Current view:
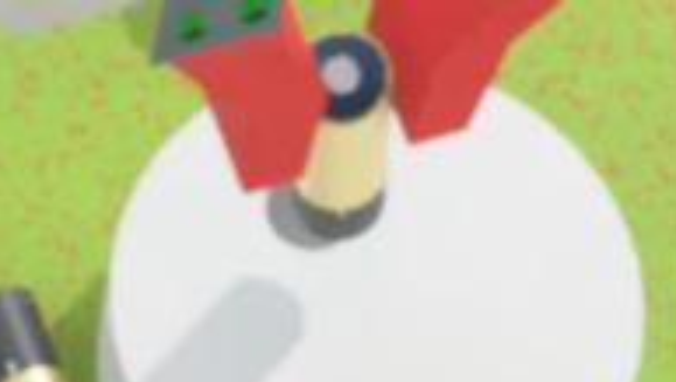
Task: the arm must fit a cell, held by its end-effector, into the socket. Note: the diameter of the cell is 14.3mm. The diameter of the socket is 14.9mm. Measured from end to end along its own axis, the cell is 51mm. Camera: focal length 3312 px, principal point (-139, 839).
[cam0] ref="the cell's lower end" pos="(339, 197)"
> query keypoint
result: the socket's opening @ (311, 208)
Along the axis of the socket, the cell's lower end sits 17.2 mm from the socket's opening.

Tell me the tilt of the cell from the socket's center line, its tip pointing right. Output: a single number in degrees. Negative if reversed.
5.5
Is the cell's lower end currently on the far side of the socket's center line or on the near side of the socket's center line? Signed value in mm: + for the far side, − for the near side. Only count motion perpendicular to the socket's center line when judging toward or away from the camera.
-6
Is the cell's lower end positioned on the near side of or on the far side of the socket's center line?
Near side
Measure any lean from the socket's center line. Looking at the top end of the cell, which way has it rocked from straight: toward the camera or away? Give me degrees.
Toward the camera, 9.6°
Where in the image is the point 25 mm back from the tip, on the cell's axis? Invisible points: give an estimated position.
(339, 140)
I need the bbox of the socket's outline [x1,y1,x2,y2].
[264, 166, 357, 251]
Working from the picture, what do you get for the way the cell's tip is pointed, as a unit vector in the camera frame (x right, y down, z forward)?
[0.14, 0.14, 0.98]
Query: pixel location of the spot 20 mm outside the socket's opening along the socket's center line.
(328, 148)
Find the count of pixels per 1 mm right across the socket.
6.3
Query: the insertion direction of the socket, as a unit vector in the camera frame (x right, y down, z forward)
[0.00, 0.27, 0.96]
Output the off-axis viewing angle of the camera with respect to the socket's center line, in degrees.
27.7 deg
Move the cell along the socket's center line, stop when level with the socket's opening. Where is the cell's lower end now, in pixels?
(323, 248)
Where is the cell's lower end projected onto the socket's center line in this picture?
(326, 157)
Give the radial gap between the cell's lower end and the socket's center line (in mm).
7 mm
